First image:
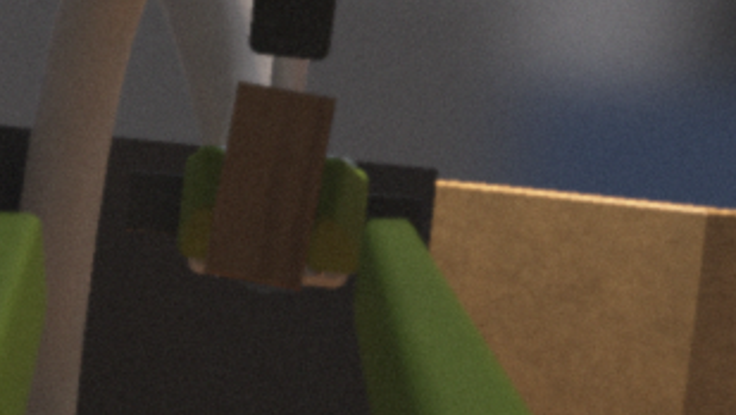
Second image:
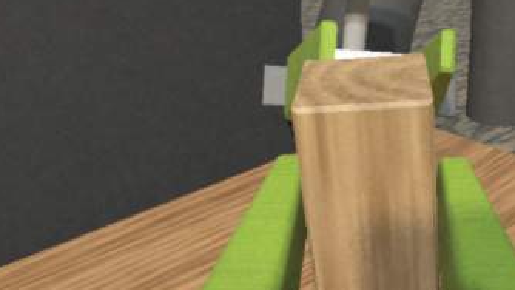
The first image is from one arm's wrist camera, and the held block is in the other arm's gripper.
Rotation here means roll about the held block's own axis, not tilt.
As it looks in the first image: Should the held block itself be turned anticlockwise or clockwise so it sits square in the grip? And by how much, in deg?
Anticlockwise, 5°
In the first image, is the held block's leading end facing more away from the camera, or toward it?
Toward
